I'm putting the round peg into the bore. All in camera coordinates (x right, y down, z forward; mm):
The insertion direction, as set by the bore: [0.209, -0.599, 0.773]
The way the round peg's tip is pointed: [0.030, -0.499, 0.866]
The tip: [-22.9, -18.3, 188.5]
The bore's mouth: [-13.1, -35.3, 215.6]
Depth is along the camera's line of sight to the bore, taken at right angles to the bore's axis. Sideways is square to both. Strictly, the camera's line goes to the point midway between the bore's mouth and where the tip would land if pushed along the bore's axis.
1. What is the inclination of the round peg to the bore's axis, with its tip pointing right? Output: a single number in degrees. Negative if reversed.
-5.3
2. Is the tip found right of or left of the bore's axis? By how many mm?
4.1 mm left
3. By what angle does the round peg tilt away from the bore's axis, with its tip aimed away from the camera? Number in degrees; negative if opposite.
11.8
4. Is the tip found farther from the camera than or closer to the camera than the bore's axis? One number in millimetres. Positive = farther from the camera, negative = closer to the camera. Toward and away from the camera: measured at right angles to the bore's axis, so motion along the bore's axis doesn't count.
-1.5
